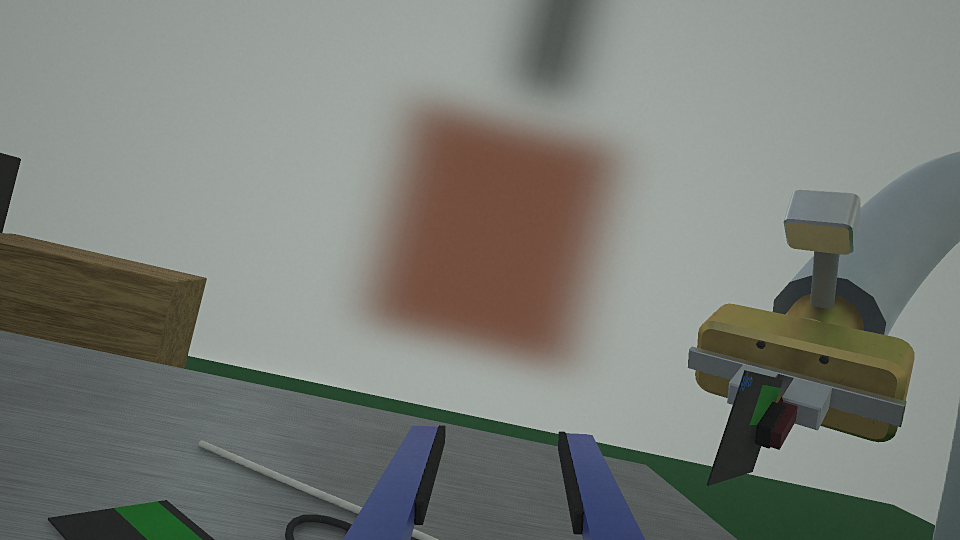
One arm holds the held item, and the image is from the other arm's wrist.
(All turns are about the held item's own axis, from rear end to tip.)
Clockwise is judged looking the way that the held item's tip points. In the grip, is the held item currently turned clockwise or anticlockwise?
anticlockwise
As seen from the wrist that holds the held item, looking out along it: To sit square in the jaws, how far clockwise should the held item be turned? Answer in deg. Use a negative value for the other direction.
4
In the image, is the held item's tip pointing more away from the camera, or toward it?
toward
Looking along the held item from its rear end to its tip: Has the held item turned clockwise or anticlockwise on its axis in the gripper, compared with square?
anticlockwise
